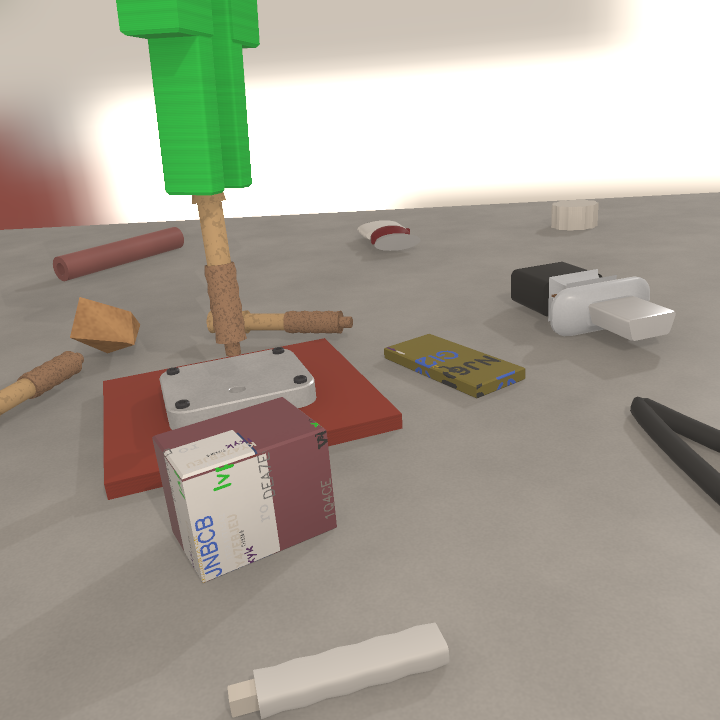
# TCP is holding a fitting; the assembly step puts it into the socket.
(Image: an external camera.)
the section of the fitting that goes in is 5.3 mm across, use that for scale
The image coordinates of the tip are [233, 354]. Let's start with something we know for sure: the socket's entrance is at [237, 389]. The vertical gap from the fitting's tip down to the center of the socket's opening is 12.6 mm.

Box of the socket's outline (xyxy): [228, 385, 245, 392]
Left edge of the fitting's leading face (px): [226, 355]
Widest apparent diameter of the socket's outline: 17 px
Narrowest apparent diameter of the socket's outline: 7 px
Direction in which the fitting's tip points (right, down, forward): [0.11, 0.96, 0.25]
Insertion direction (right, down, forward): [0.08, 0.93, 0.36]
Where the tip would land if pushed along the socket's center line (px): [238, 387]
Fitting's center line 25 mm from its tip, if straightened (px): [222, 285]

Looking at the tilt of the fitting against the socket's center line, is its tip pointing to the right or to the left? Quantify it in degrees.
0°

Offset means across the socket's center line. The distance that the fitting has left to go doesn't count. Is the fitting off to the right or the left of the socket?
It's off to the right.

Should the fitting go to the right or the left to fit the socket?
It should go to the left.

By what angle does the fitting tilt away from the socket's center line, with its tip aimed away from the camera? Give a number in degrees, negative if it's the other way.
-7

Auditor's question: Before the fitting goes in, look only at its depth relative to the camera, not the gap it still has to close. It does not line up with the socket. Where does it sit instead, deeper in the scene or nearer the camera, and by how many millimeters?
Deeper in the scene, 1.8 mm

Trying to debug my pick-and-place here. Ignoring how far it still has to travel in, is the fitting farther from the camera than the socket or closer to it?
Farther
